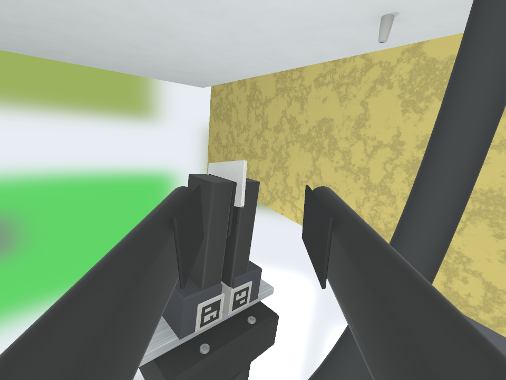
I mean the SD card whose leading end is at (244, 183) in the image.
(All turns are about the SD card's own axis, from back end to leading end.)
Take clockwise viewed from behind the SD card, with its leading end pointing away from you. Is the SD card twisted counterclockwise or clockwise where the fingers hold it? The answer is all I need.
Counterclockwise

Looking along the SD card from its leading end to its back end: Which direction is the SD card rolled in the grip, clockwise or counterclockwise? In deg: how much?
Clockwise, 5.5°

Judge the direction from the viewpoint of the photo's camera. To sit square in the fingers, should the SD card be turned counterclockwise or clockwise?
Counterclockwise

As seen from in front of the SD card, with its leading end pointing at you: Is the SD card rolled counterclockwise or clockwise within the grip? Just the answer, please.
Clockwise
